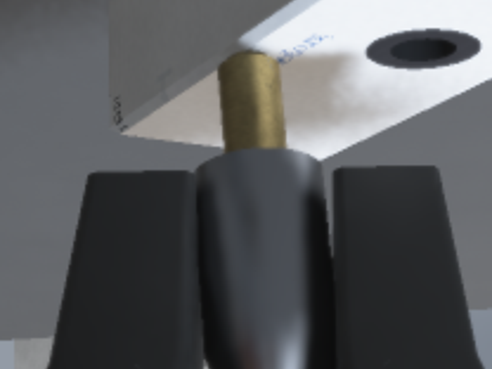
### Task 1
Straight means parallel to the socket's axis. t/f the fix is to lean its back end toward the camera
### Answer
false
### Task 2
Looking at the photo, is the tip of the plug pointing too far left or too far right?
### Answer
It's pointing too far left.
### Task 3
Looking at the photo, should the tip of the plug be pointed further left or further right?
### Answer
It should be pointed further right.
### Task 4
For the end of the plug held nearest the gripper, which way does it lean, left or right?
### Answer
right
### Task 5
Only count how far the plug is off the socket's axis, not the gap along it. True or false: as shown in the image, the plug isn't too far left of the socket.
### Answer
False
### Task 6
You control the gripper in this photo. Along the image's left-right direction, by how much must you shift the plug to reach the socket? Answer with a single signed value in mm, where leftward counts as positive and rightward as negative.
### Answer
-15.5 mm
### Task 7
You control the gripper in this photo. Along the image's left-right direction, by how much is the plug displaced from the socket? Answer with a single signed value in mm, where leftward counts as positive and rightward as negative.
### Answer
+15.5 mm
